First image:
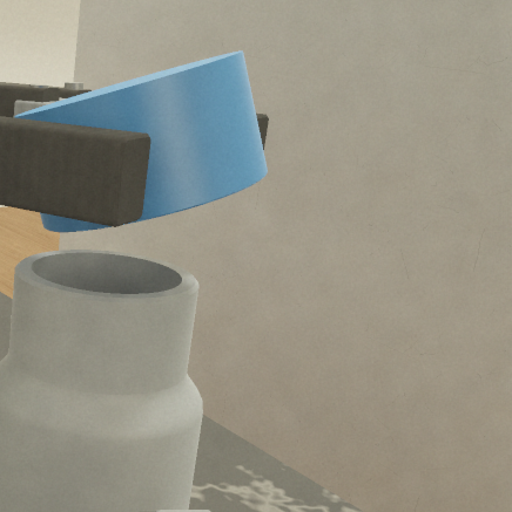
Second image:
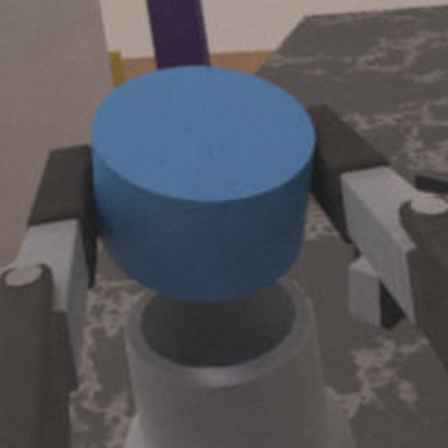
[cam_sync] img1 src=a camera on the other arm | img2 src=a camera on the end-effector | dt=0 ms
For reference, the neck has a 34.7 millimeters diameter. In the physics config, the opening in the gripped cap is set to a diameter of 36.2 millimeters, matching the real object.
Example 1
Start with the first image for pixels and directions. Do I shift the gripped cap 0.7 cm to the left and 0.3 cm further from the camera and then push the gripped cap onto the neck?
No. Tilt the gripped cap's rear end 19° to the right, pivoting on its leading end. Then make that move, and slide it straight on.
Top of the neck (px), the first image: (105, 271)
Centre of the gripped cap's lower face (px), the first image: (151, 199)
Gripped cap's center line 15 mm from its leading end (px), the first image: (132, 118)
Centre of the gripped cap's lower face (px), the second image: (199, 214)
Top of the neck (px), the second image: (216, 313)
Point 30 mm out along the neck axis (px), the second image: (192, 155)
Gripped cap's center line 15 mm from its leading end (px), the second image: (200, 150)
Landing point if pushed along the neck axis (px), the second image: (211, 289)
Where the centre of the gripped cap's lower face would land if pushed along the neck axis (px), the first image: (141, 279)
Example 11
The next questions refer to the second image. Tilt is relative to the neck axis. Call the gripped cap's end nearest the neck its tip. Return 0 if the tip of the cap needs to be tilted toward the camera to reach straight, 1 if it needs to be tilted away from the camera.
0
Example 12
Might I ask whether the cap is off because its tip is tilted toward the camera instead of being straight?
No
